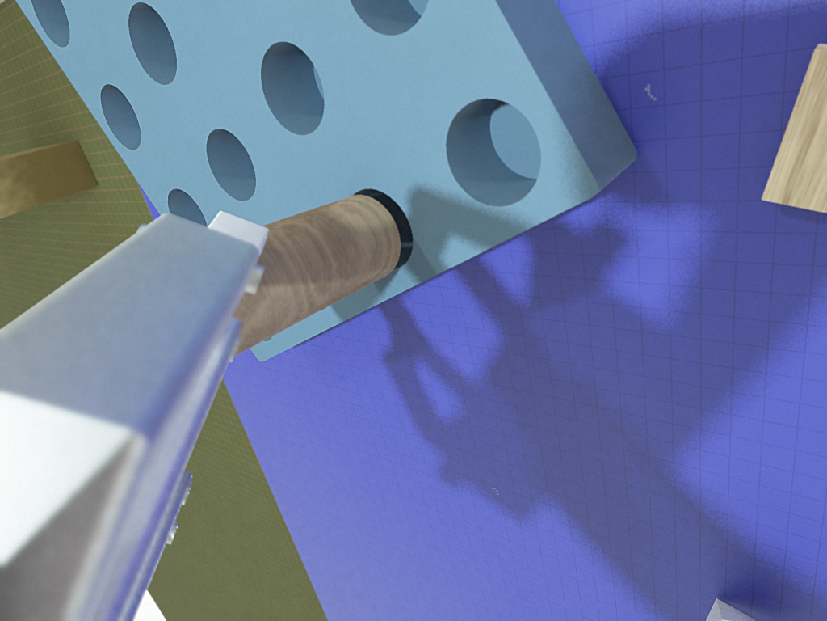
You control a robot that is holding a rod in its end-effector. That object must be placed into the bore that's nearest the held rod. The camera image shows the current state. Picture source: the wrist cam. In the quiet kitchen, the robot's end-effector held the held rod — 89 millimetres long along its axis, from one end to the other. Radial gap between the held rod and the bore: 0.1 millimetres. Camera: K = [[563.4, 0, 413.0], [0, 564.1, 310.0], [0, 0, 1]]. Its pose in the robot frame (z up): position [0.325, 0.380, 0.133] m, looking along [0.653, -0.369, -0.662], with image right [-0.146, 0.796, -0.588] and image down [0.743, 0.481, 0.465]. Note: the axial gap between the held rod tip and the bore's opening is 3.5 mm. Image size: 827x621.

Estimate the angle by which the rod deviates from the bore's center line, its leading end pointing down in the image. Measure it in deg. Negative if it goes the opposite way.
5
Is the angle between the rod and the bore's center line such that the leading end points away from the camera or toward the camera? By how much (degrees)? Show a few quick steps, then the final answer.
Leading end at [368, 236]
30 mm back along its center line: [301, 265]
If it were straight, that would be at [299, 277]
The difference has a component of 6.7 px toward the camera
At about 2.04 px/mm, that's 6.7 / 2.04 = 3.3 mm
Its tail end leans asin(3.3 / 30) = 6° that way, so its leading end points away from the camera
Answer: 6° away
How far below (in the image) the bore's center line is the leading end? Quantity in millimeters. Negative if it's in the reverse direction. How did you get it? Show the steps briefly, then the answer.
Leading end at [368, 236], bore at [378, 230]
Gap along the axis ≈ 3.5 mm
Pushed straight in, it lands at [375, 232]
Its miss has a component of 0.2 px down in the image
Scale that way ≈ 3.17 px/mm
Offset = 0.2 / 3.17 = 0.1 mm
Answer: 0.1
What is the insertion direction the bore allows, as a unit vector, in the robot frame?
[0.00, 0.00, -1.00]
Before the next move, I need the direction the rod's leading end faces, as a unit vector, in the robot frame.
[0.14, -0.01, -0.99]
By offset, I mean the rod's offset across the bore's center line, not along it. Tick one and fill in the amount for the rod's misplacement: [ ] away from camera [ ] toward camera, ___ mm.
Away from camera, 2.0 mm
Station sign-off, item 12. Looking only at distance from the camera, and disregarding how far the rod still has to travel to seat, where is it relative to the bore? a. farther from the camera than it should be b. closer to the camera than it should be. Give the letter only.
a
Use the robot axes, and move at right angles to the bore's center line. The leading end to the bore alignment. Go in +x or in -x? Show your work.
Move down in the image ≈ -0.1 mm, along [0.66, 0.75, 0.00]
Move away from the camera ≈ -2.0 mm, along [0.75, -0.66, 0.00]
x: -0.1 × 0.66 + -2.0 × 0.75 = -1.6 mm
Answer: -x
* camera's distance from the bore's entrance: 18.1 cm
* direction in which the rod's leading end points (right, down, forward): [0.56, -0.36, 0.75]
